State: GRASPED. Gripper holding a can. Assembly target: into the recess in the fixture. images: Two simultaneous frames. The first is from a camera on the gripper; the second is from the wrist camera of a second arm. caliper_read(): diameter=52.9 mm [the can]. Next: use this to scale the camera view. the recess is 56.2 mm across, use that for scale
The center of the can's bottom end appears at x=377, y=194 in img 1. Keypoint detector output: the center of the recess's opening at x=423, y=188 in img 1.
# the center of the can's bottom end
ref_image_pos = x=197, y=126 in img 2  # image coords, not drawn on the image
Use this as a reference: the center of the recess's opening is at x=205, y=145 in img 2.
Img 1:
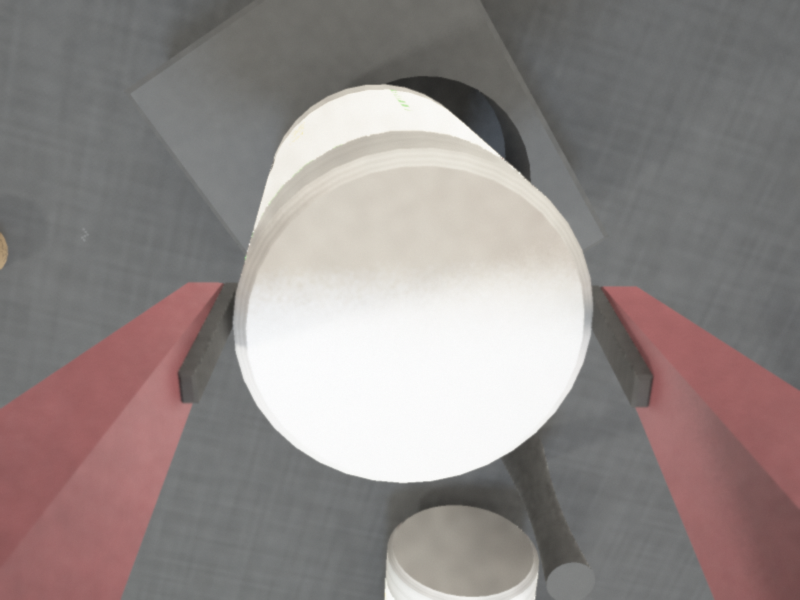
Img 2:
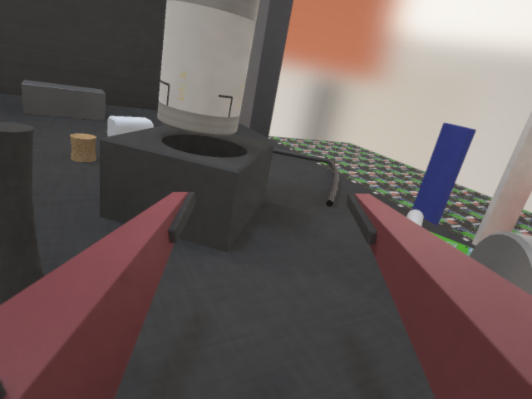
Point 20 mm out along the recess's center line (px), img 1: x=430, y=207
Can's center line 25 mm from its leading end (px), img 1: x=385, y=221
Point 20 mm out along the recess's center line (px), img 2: x=209, y=114
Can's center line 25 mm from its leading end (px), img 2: x=202, y=88
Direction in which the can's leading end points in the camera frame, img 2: [-0.20, 0.91, 0.37]
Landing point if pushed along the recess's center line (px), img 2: x=196, y=140
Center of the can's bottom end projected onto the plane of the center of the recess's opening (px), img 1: x=376, y=185
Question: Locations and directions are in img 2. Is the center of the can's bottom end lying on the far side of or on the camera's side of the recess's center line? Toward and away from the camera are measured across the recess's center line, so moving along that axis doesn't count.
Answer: Far side
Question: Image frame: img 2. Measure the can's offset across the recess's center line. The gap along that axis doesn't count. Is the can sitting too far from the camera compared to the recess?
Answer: Yes
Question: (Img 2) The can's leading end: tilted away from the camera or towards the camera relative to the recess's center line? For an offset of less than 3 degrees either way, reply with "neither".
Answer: neither
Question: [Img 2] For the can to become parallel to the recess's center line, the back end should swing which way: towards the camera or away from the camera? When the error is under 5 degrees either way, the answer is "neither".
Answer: neither
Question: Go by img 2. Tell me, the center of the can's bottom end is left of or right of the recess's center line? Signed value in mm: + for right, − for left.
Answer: -6.4
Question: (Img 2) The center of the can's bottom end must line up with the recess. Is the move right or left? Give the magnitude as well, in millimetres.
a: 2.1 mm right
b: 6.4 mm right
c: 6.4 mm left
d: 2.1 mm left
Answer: b
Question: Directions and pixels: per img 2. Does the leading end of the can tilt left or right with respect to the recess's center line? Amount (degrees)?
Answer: 1 degree left
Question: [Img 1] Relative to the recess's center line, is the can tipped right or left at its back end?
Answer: Right
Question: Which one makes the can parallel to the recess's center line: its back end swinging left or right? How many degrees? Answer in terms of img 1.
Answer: 2 degrees left
